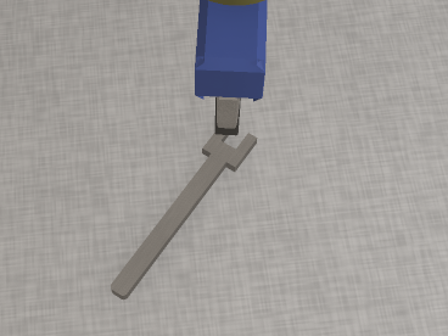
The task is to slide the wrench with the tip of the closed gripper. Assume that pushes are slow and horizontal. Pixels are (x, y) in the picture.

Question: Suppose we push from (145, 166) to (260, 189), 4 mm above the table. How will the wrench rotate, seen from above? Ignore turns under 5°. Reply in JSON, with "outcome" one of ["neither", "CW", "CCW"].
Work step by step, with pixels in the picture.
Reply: In the picture, it goes mostly right.
The center of mass is at (187, 201).
The push's line passes above the center of mass.
Pushing right, above the center of mass, turns it clockwise.
Answer: {"outcome": "CW"}
